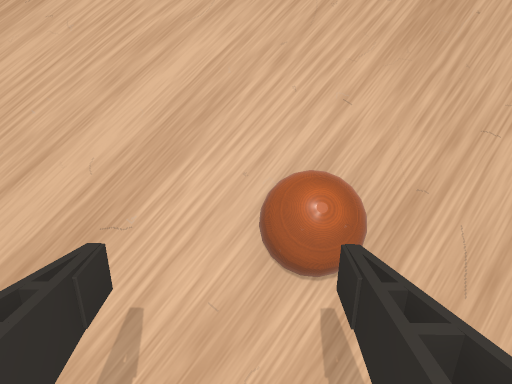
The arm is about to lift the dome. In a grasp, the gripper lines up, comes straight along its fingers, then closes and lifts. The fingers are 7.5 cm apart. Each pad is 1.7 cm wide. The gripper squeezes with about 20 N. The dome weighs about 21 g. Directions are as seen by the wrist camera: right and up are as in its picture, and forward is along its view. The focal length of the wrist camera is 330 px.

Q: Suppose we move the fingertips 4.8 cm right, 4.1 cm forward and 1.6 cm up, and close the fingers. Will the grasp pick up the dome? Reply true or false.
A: true
